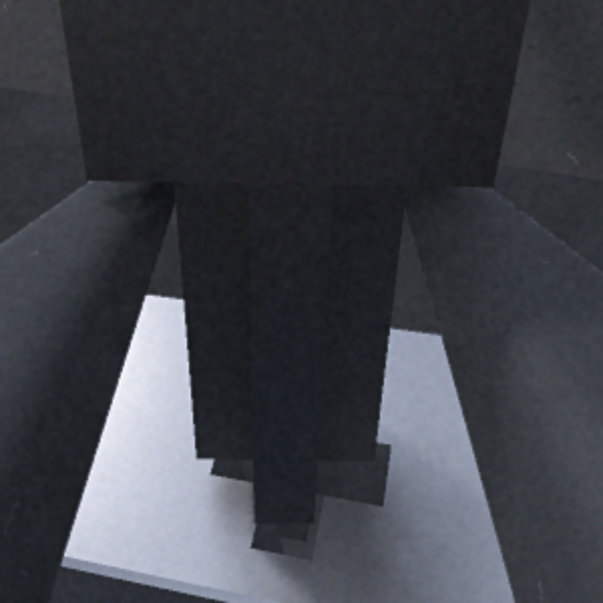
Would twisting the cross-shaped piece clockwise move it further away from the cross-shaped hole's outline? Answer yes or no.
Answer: No
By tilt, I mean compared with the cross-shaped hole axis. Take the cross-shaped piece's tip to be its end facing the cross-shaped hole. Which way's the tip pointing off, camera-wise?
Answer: Toward the camera.
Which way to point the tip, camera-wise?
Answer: Away from the camera.
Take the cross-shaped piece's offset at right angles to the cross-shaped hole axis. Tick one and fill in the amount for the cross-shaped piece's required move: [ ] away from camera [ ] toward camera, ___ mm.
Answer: Toward camera, 1.2 mm
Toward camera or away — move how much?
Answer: 1.2 mm toward the camera.
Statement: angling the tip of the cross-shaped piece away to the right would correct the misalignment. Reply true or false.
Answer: true
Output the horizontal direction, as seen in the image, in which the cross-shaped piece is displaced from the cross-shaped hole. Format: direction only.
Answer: left
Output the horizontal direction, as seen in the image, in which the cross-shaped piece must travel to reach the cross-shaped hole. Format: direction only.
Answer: right
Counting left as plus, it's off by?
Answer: 1.9 mm
